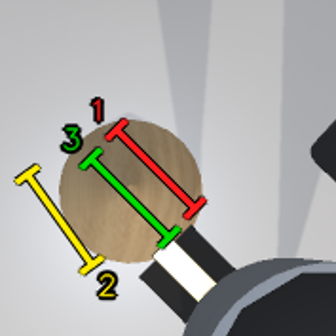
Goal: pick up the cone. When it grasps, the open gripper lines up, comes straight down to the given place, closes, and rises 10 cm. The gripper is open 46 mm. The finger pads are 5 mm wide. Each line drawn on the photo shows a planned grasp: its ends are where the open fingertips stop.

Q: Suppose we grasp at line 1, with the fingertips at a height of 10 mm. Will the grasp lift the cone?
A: No.
